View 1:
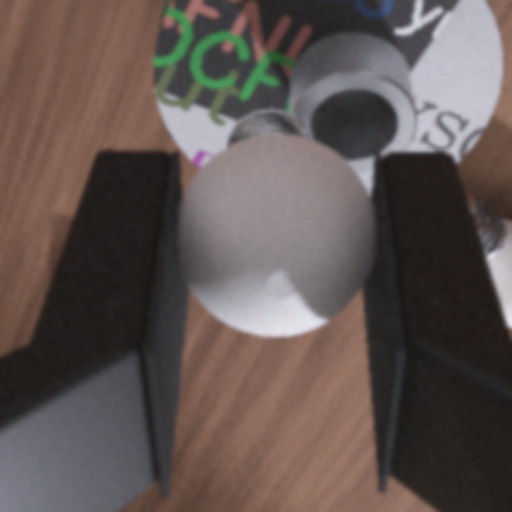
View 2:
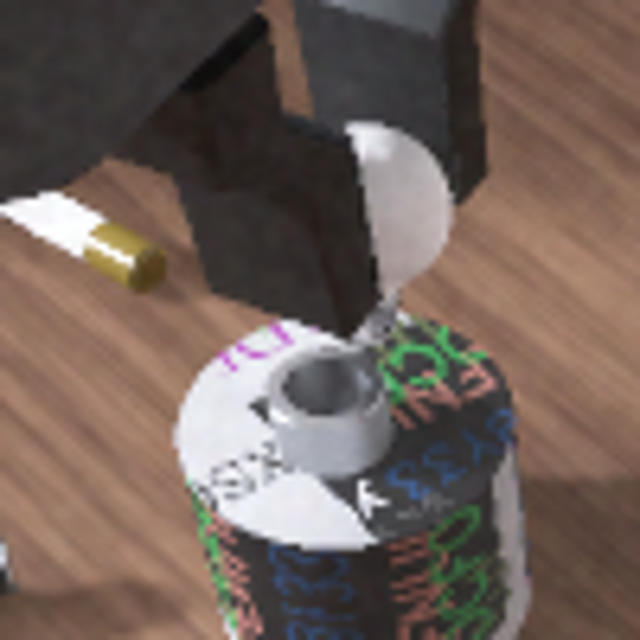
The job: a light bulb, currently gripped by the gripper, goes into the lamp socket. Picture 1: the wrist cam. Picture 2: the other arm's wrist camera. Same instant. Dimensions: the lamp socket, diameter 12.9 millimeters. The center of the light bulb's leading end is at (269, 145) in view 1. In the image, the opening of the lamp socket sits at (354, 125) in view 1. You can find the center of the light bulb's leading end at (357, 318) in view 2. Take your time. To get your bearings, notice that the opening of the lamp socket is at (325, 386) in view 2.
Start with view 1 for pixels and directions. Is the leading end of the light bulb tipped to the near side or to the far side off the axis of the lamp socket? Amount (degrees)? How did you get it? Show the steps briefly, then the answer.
If it were straight, the light bulb would be seen about 38° from end-on
It's seen about 23° from end-on
Its tail end leans 38 - 23 = 15° to the near side, so its leading end points to the far side
=> 15° to the far side
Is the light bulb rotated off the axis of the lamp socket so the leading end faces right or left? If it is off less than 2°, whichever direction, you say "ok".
Left
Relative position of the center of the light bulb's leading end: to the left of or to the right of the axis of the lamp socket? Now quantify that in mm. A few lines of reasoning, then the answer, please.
Leading end at (269, 145), lamp socket at (354, 125)
Gap along the axis ≈ 3.6 mm
Pushed straight in, it lands at (269, 130)
Its miss has a component of 85.1 px left
Scale that way ≈ 6.95 px/mm
Offset = 85.1 / 6.95 = 12.2 mm
=> 12.2 mm left
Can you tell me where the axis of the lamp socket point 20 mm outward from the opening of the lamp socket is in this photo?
(363, 218)
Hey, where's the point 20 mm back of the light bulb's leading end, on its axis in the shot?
(275, 209)
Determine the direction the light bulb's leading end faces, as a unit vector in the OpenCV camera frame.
[-0.13, -0.37, 0.92]
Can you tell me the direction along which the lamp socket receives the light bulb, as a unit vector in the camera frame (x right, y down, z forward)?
[-0.07, -0.59, 0.80]
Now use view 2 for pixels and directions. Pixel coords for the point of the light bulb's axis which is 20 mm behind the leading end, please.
(367, 234)
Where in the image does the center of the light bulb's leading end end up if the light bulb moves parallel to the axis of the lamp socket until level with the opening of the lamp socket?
(360, 335)
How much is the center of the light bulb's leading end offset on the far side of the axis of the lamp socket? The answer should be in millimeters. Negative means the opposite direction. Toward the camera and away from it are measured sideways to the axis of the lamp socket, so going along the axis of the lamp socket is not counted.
10.2
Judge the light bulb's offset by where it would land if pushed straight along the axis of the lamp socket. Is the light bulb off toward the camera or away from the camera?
away from the camera
